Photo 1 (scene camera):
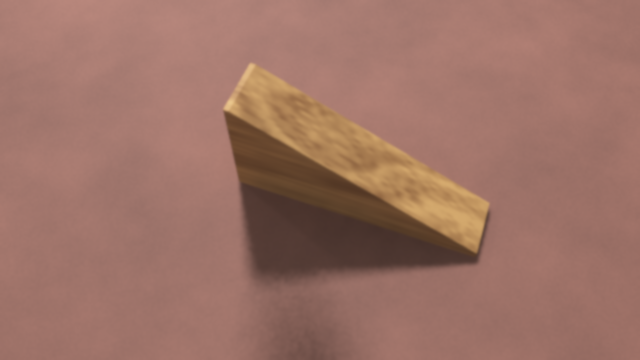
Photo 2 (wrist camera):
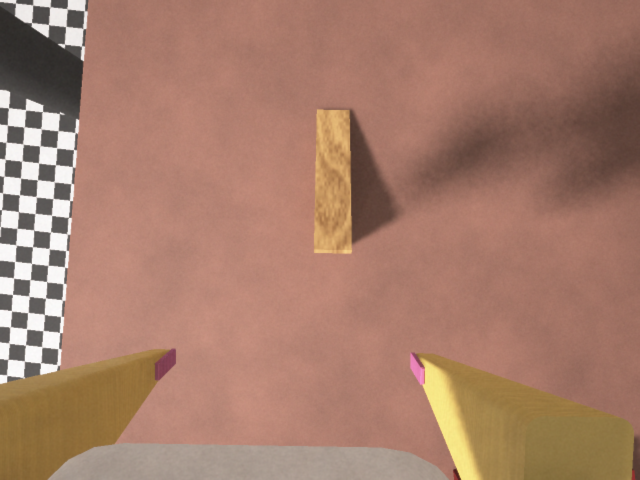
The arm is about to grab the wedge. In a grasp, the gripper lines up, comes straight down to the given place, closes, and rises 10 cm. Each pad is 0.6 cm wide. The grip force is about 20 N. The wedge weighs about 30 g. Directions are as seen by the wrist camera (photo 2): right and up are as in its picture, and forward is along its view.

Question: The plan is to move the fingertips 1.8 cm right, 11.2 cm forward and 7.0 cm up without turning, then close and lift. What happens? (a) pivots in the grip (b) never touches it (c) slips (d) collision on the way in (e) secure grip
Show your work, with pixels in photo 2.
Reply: Open fingertips: (266, 197) and (398, 198)
Their height above the table: 2.0 cm
Way in: clear.
The fingers overlap it by 1.1 cm from their tips.
Width at the pads: 2.1 cm
Once gripped, the pads press on it head-on.
Weight: about 30 g
Center of mass: (332, 198), 0.1 cm horizontally from the middle of where it's gripped
The pads can hold that.
Answer: e

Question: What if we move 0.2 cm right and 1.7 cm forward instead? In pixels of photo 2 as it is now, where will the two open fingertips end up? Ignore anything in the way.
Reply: (195, 344) and (405, 347)

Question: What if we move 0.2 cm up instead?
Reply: (176, 350) and (410, 354)

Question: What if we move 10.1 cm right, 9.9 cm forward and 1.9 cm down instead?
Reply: (399, 340) and (538, 342)

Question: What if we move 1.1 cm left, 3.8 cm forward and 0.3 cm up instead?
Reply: (182, 325) and (367, 327)
